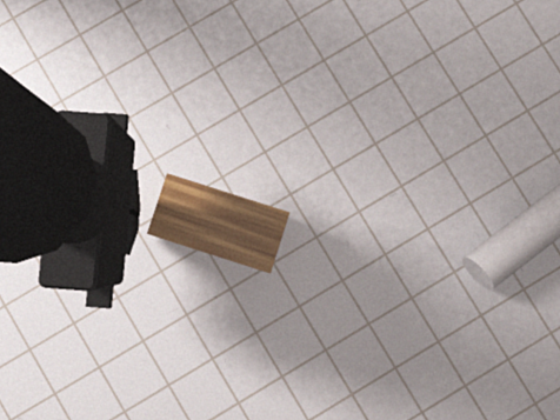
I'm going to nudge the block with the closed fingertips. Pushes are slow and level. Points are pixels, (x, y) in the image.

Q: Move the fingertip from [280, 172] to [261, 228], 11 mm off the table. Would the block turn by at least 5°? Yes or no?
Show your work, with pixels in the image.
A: In the image, it goes mostly down.
The center of mass is at [220, 224].
The push's line passes right of the center of mass.
Pushing down, right of the center of mass, turns it clockwise.
Answer: Yes
